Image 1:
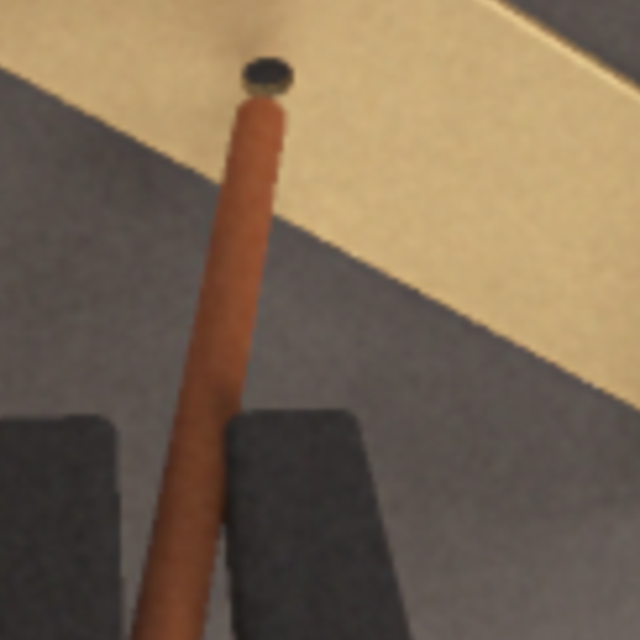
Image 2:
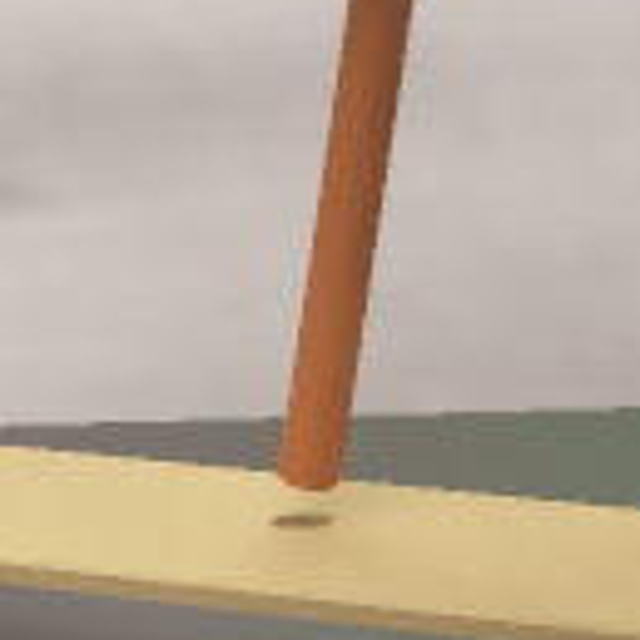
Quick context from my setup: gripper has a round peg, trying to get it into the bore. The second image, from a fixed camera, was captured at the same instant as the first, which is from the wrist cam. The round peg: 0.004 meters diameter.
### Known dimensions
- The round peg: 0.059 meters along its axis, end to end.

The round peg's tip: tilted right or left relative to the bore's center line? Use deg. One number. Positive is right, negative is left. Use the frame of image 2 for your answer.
-11

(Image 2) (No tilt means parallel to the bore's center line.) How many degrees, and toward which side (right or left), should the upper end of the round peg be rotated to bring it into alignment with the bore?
11° to the left

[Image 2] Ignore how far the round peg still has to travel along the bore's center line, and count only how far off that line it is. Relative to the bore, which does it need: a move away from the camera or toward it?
toward

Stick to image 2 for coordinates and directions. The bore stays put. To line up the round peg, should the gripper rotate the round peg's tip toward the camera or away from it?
Rotate the tip 6° toward the camera.

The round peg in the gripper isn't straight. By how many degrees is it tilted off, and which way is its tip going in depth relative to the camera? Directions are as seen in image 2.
6°, tip away from the camera

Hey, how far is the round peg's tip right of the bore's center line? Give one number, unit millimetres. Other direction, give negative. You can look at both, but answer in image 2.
+0.5
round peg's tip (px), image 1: (261, 116)
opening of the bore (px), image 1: (267, 78)
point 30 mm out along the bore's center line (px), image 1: (305, 368)
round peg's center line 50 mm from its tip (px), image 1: (171, 608)
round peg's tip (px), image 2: (308, 481)
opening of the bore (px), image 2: (302, 521)
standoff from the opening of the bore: 2.1 mm
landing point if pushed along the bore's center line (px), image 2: (309, 513)
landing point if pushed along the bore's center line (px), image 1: (259, 98)

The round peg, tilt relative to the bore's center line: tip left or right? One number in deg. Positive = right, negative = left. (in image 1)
+10
